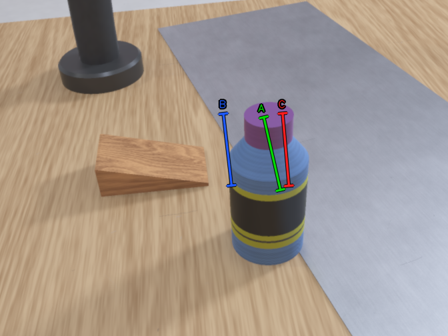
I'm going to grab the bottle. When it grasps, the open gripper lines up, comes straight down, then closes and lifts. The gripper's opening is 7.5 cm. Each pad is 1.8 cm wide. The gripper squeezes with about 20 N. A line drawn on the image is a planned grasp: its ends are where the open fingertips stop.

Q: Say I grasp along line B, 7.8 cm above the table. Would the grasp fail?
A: Yes.
